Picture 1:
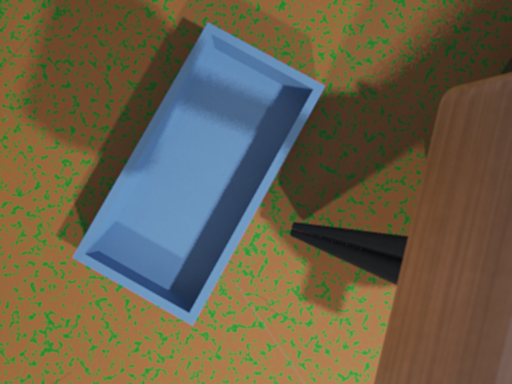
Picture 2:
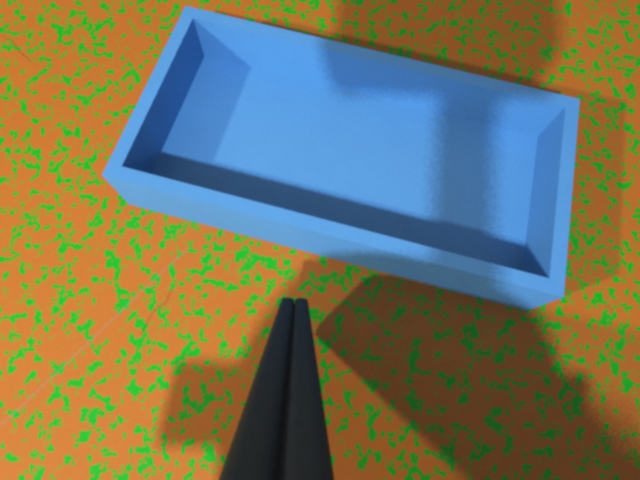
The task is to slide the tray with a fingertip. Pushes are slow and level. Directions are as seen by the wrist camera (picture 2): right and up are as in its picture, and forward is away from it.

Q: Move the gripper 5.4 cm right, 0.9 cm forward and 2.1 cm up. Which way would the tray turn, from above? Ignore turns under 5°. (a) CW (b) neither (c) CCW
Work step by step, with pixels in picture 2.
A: The push goes from [294, 318] to [488, 237].
In picture 2, it goes mostly right.
The center of mass is at [349, 158]. Projected to the push's height, it's at [350, 149].
The push's line passes below the center of mass.
Pushing right, below the center of mass, turns it counterclockwise.
Answer: c
